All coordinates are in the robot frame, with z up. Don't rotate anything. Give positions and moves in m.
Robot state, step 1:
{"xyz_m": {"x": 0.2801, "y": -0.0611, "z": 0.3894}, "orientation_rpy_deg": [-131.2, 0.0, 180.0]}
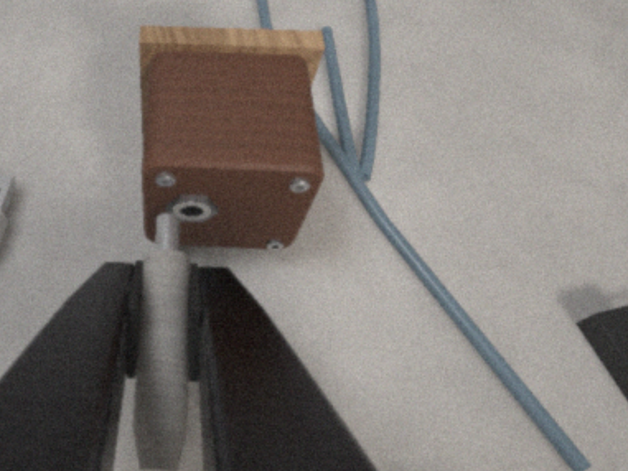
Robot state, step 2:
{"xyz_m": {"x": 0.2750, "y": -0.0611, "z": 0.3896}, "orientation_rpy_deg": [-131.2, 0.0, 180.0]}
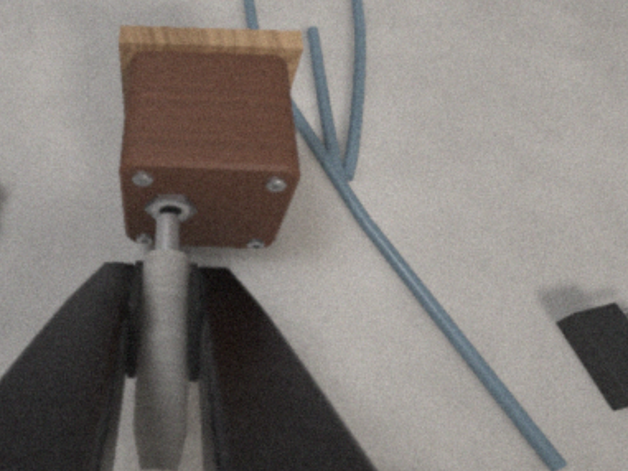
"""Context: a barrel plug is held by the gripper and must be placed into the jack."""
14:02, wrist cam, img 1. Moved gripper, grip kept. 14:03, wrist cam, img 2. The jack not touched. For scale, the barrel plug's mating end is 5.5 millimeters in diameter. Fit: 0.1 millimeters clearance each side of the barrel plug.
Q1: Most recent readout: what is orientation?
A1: [-131.2, 0.0, 180.0]
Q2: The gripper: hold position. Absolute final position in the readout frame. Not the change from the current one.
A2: {"x": 0.2750, "y": -0.0611, "z": 0.3896}
